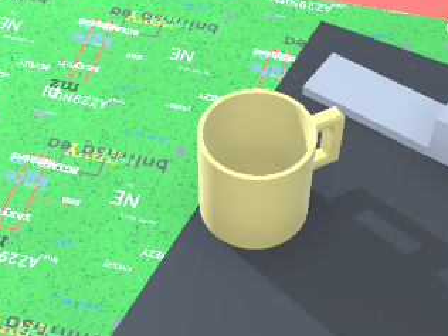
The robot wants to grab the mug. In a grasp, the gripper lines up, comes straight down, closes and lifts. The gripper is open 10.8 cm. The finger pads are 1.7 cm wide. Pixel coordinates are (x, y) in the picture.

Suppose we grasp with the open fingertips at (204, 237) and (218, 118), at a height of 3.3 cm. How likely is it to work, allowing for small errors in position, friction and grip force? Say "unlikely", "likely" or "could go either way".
could go either way
